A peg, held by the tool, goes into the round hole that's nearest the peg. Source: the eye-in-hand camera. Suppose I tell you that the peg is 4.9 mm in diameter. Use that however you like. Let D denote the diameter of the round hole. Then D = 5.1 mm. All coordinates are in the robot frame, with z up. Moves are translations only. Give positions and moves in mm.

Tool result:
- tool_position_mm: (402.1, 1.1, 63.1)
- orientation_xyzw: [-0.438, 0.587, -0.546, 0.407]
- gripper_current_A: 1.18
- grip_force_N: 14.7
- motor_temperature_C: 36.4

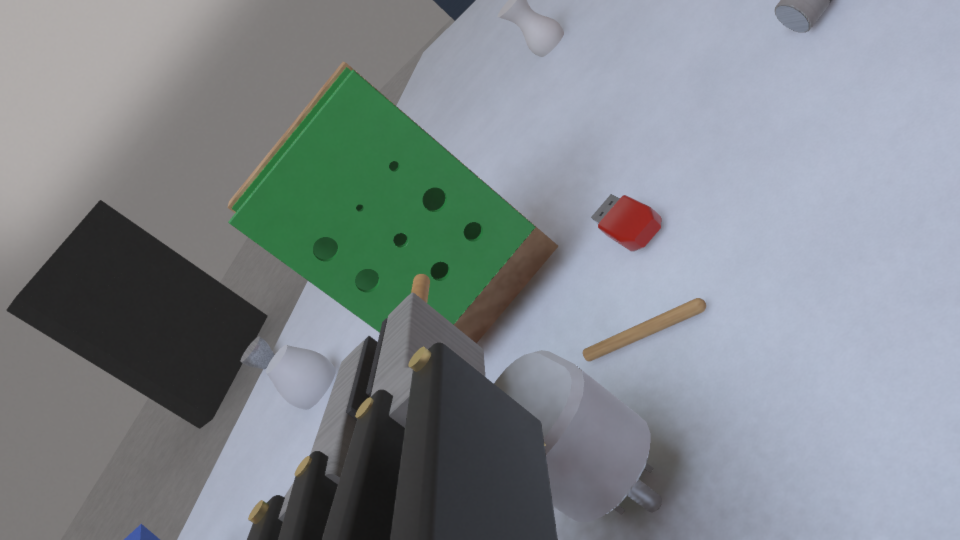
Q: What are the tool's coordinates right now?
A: (402.1, 1.1, 63.1)
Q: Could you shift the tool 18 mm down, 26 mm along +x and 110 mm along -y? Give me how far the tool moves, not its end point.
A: (26.0, -110.0, -18.0)
